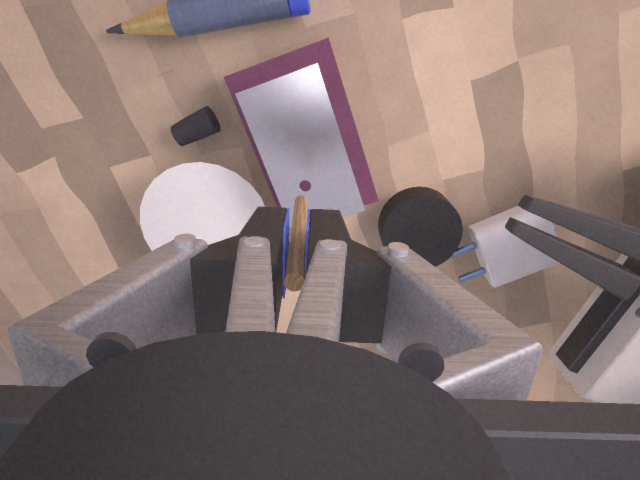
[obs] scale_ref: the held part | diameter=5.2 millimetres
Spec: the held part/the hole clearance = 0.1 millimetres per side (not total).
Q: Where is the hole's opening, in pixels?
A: [305, 186]
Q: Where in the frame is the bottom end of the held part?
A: [301, 201]
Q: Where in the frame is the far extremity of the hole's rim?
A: [304, 191]
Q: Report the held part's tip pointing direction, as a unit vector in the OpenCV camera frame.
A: [-0.03, -0.36, 0.93]
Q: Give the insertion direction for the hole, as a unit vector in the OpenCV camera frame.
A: [-0.01, -0.40, 0.92]
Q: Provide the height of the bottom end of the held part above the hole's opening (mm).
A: 32.0 mm
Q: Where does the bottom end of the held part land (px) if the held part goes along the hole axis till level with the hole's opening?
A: [304, 179]
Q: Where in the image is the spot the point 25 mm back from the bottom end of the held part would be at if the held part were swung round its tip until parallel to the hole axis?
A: [298, 225]
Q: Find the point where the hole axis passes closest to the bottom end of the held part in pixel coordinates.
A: [302, 209]
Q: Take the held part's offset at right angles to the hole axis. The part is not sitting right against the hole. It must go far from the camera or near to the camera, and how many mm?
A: Far from the camera, by 3.3 mm.
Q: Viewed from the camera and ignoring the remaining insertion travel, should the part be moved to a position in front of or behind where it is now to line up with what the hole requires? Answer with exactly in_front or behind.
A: behind
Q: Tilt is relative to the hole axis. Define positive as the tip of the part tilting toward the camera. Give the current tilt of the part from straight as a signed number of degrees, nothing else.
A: -2
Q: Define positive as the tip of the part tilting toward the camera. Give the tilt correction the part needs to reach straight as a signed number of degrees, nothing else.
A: 2
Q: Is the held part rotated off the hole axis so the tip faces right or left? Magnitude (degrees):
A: left, 1°
